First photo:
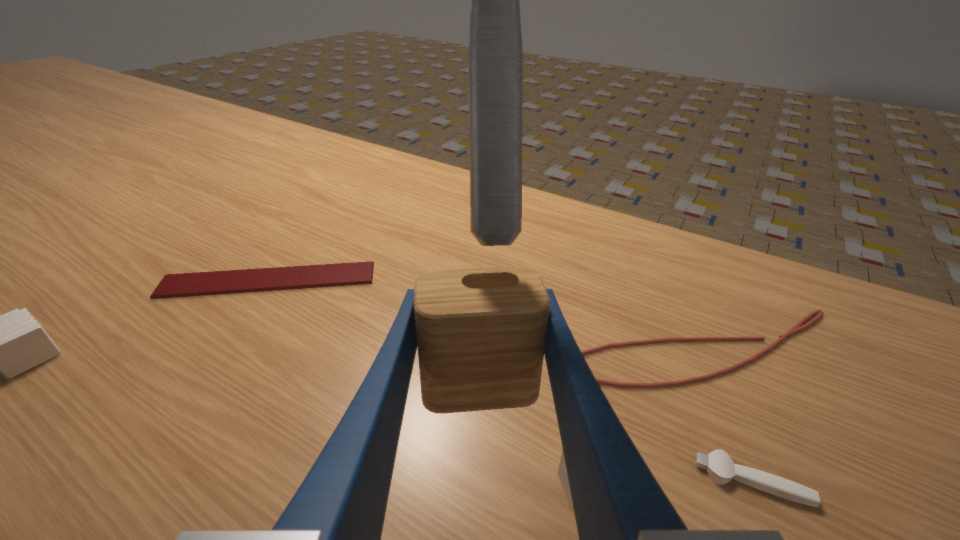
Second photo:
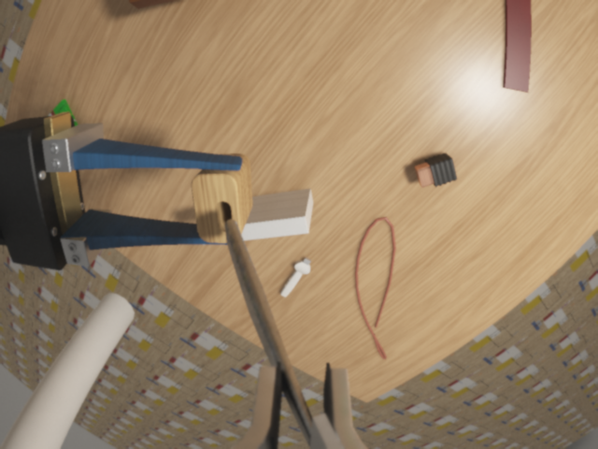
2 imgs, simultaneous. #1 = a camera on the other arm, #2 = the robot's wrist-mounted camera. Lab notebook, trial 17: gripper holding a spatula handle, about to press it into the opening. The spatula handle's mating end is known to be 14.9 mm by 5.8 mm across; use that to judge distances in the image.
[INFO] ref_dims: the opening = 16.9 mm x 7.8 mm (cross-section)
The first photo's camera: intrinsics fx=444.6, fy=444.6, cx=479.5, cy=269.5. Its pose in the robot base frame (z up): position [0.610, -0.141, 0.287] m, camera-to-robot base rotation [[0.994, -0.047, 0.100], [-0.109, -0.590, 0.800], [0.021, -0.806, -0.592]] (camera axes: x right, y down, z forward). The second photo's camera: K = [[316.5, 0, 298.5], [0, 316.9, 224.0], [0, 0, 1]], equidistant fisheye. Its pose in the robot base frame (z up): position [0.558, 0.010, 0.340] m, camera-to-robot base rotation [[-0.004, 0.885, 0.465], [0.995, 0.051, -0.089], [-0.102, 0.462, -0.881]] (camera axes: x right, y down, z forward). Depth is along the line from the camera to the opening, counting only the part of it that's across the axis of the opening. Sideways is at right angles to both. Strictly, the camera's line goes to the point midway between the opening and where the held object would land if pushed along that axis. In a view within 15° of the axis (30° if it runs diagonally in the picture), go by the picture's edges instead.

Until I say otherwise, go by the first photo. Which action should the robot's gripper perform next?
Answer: Tilt the spatula handle's back end 2 deg right and 22 deg to the near side, pivoting on its leading end. Move the spatula handle 0.14 cm left and 0.51 cm to the near side. Then push it straight in.
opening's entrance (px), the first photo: (490, 280)
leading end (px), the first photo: (496, 244)
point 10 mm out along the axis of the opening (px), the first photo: (491, 250)
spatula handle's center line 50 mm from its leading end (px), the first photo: (495, 61)
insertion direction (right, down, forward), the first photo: [-0.01, 0.85, 0.53]
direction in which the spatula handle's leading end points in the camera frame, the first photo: [0.01, 0.98, 0.18]
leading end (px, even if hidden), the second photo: (230, 229)
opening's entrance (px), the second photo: (224, 217)
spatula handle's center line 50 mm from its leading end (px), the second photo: (255, 299)
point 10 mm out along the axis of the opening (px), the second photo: (219, 226)
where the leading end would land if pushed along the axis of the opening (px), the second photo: (234, 221)
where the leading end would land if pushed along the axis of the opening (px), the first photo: (495, 270)
